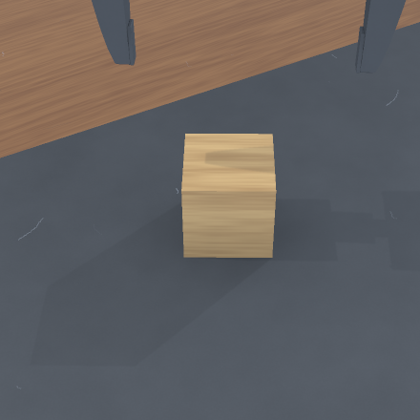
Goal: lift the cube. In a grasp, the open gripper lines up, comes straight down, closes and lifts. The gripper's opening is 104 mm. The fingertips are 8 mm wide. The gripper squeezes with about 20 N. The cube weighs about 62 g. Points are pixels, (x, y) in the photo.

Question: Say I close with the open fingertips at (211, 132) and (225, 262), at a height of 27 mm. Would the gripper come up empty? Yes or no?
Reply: No
